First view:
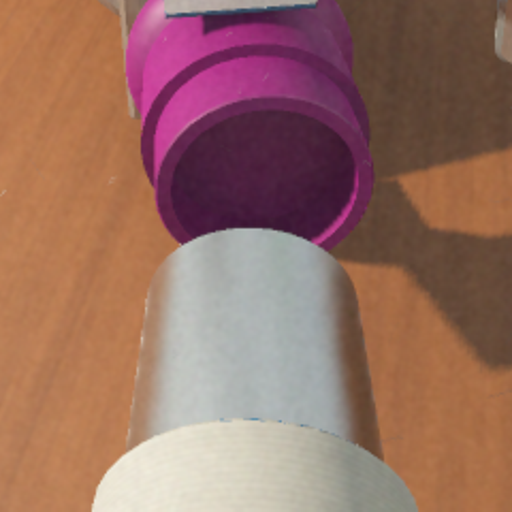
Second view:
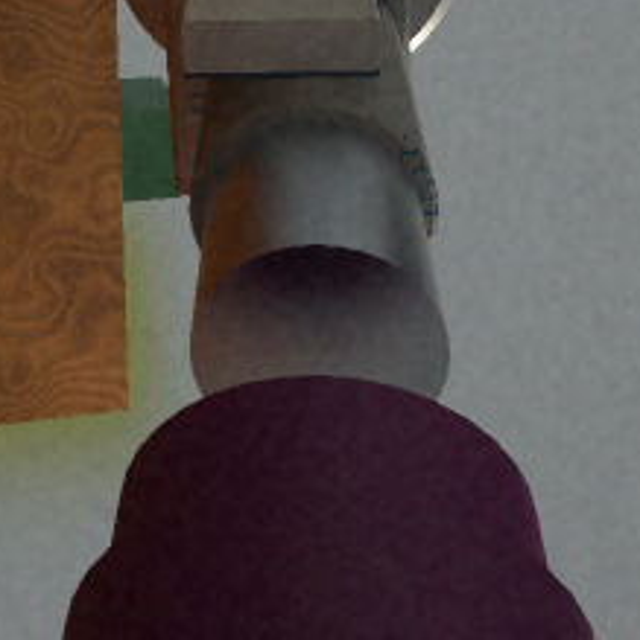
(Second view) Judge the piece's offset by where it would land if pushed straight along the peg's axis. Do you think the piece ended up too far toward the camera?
Yes
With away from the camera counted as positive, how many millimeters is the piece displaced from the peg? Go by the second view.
-2.1 mm
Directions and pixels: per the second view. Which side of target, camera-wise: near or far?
Near.
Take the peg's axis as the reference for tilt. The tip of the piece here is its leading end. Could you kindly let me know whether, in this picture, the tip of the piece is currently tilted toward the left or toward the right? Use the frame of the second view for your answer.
The tip is tilted toward the right.
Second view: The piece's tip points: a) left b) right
b
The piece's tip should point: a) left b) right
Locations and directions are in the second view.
a
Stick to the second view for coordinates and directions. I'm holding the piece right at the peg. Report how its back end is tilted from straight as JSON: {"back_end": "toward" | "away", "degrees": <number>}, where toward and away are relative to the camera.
{"back_end": "away", "degrees": 6}
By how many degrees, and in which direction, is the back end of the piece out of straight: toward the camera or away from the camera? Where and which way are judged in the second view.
6°, away from the camera
